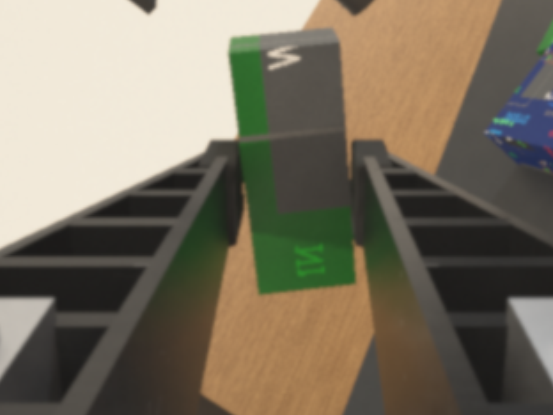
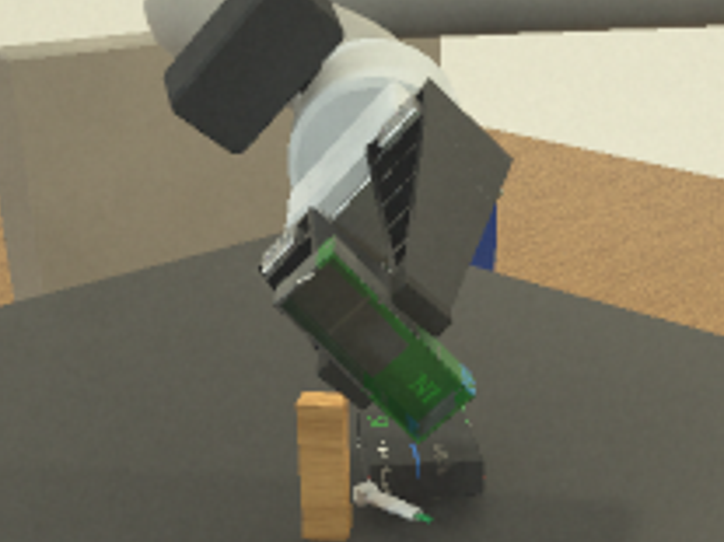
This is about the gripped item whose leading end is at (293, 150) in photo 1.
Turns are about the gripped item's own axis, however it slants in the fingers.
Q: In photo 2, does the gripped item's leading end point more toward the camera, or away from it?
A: Toward
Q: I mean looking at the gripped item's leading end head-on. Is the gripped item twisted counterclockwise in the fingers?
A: No
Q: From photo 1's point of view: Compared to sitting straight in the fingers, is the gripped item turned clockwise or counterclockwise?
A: Counterclockwise
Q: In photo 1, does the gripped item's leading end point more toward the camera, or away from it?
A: Away
